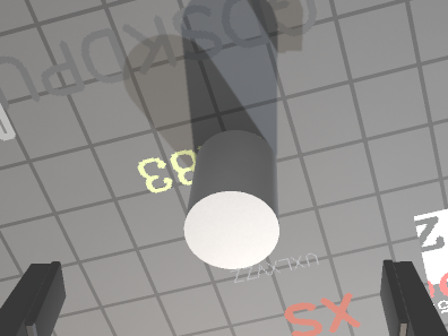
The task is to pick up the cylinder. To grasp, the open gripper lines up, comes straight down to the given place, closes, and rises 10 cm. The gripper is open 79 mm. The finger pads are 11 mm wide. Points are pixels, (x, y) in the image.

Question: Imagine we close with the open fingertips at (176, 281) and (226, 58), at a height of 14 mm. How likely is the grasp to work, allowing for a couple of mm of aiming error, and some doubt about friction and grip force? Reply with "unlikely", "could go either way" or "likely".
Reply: could go either way
